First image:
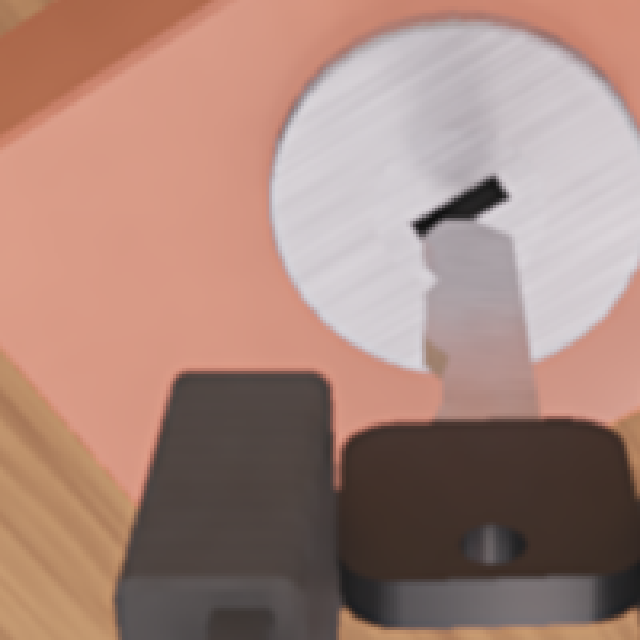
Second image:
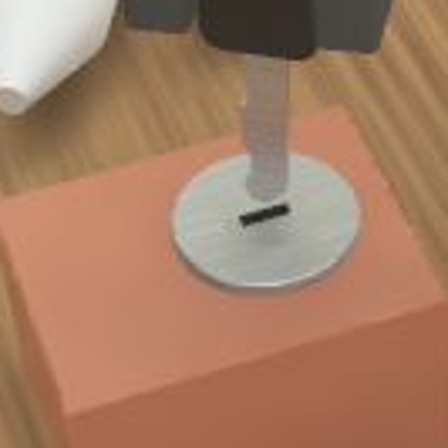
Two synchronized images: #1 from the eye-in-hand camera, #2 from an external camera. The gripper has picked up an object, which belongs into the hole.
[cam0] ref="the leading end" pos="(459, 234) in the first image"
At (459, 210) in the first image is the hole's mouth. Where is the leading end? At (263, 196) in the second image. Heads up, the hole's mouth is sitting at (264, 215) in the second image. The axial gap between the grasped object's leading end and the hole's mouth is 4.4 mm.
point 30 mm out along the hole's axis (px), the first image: (454, 397)
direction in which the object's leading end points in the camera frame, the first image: [-0.06, -0.55, 0.83]
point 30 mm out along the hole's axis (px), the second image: (252, 77)
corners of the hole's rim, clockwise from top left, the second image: (238, 216), (286, 202), (291, 213), (243, 227)
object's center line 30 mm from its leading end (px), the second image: (261, 56)
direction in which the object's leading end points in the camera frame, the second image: [0.01, 0.66, 0.75]
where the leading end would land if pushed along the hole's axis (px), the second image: (264, 215)
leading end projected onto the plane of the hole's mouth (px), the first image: (460, 211)
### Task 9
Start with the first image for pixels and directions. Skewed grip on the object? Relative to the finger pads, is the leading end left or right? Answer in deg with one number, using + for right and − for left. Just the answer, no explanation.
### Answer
-3
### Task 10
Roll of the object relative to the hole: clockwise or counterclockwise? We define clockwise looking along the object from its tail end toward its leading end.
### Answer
clockwise
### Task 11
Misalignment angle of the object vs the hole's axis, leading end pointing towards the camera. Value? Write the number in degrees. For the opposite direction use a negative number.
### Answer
-1
